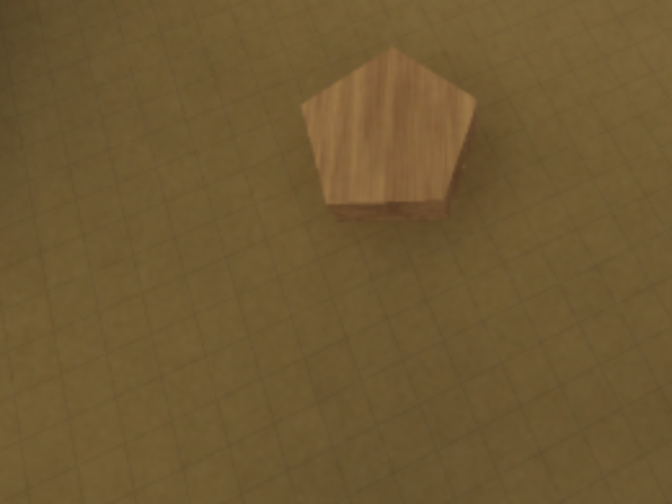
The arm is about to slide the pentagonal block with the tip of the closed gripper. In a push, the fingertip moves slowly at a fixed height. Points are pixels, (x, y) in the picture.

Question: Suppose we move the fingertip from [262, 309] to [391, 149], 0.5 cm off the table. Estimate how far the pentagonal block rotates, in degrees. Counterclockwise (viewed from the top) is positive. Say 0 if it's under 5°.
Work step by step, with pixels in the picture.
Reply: In the picture, it goes mostly up.
The center of mass is at [392, 140].
The push's line passes through the center of mass.
Pushing up, through the center of mass, slides it with almost no turn.
Answer: 0
